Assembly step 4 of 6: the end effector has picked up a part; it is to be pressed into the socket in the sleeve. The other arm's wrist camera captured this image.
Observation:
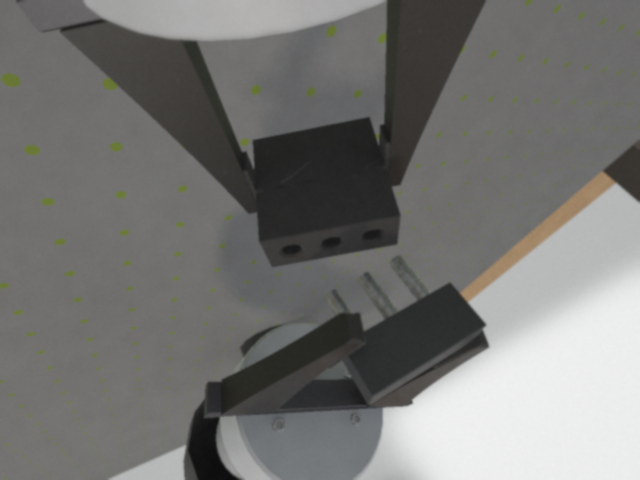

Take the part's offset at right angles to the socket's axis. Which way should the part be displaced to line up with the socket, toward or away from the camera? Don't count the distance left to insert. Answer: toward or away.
toward

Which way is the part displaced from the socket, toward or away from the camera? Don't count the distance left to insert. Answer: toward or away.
away

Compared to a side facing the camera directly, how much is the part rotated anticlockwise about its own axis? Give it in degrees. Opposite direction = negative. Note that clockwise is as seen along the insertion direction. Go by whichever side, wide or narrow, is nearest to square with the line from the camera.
-19

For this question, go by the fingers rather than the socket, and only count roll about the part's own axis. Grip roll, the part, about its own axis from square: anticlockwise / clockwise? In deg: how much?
Anticlockwise, 29°

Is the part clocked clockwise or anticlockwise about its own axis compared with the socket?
Clockwise

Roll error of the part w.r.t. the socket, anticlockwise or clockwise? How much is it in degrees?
Clockwise, 6°

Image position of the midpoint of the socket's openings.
(332, 244)

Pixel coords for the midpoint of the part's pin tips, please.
(363, 276)

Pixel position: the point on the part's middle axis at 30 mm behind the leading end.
(423, 360)

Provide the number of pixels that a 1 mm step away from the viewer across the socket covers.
1.8

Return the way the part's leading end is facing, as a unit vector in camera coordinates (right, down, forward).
[-0.48, -0.72, 0.50]

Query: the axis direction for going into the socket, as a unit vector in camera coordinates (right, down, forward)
[-0.13, -0.84, 0.53]

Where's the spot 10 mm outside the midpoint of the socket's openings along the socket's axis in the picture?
(337, 274)

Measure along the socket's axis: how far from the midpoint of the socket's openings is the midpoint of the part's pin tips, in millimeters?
5 mm

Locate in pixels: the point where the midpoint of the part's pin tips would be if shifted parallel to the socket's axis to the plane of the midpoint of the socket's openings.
(360, 261)

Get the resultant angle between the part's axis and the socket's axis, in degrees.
21°
